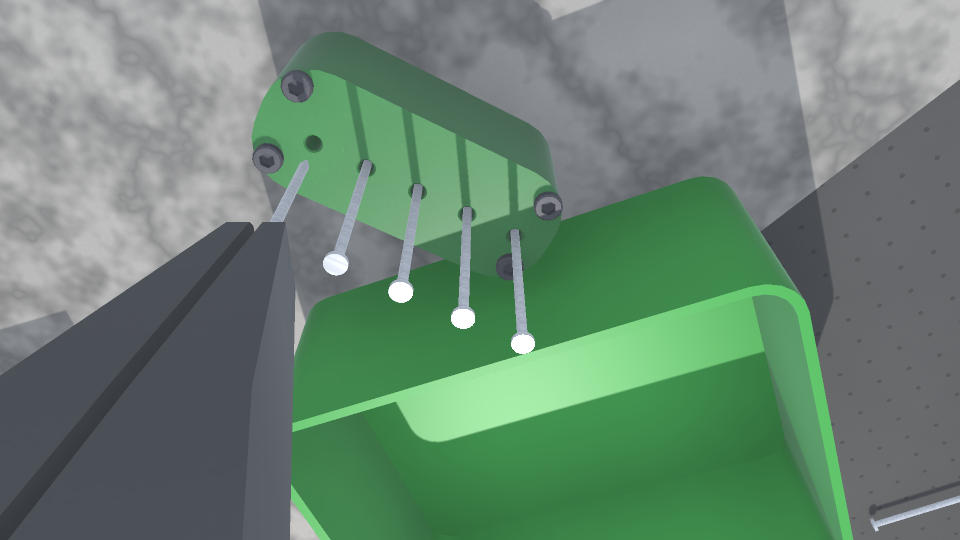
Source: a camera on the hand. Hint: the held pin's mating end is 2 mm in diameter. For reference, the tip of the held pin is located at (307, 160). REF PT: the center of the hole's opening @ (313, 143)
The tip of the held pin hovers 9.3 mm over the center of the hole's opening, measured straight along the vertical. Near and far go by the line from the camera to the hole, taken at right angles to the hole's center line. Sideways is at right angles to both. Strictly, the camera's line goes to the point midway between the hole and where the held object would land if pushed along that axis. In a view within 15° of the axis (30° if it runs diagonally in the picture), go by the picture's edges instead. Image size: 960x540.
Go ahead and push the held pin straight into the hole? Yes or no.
Yes. It's lined up and straight, so guide it straight in.

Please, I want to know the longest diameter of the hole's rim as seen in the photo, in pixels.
17 px

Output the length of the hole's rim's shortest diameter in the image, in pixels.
15 px

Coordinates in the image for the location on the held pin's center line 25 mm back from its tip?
(279, 215)

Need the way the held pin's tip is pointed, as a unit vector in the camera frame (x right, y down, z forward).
[0.01, -0.52, 0.86]

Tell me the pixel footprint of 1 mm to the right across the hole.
4.8

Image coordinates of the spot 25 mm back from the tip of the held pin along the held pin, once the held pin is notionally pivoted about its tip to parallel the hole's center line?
(279, 215)
